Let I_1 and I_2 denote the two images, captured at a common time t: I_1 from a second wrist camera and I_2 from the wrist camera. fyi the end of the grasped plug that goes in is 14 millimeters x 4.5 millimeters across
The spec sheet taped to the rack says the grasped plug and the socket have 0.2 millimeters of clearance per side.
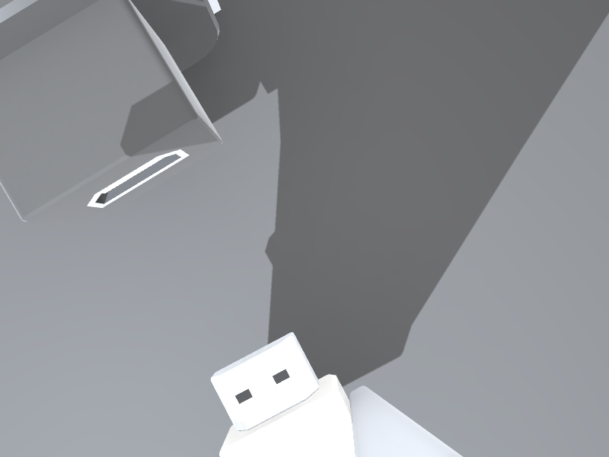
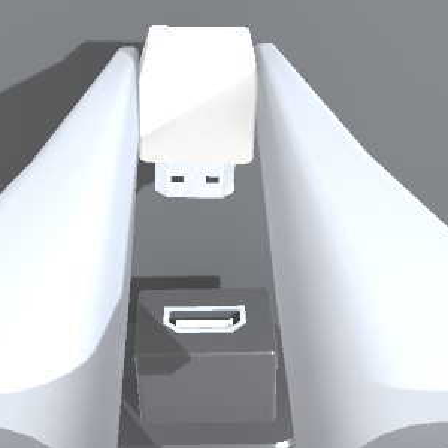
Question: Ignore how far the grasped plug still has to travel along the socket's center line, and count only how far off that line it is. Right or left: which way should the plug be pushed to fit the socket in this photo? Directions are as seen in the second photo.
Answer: It should be pushed to the right.
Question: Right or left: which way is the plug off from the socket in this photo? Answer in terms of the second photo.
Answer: It's off to the left.
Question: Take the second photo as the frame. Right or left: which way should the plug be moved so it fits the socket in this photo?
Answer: right
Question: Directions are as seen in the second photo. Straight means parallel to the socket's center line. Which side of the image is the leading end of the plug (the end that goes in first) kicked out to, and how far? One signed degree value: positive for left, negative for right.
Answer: 3°
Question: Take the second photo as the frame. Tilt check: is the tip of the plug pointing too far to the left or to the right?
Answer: left
